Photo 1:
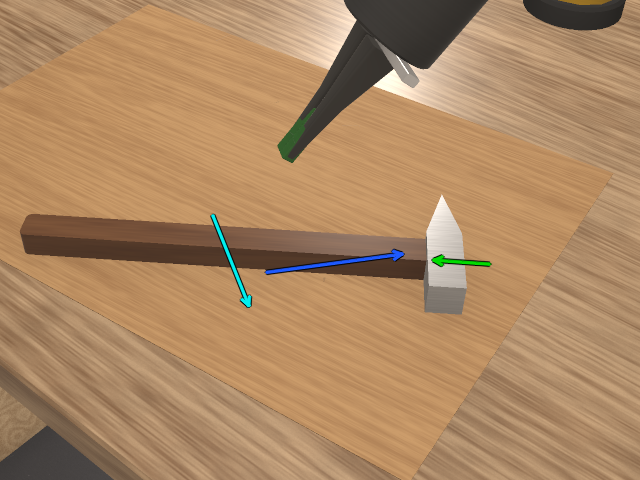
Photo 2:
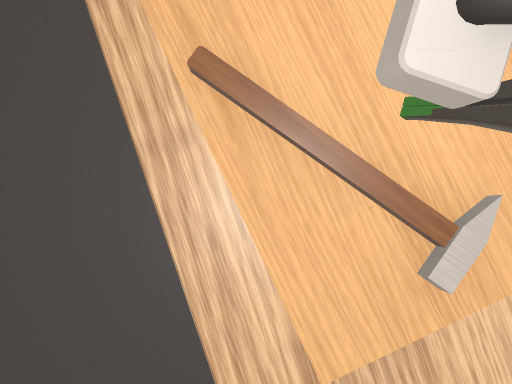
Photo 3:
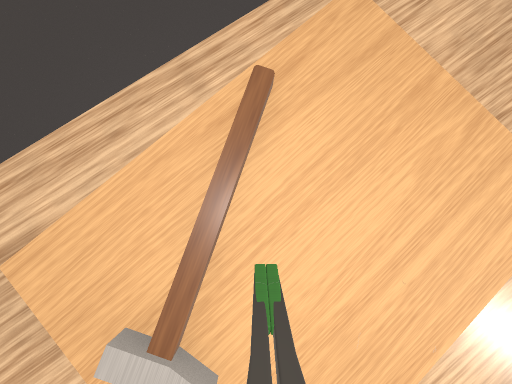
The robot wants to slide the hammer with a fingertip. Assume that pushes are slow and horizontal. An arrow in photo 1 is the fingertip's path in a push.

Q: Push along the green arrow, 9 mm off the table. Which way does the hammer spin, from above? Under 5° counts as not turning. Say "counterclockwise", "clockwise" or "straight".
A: straight

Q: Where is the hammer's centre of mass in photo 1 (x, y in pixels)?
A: (407, 258)
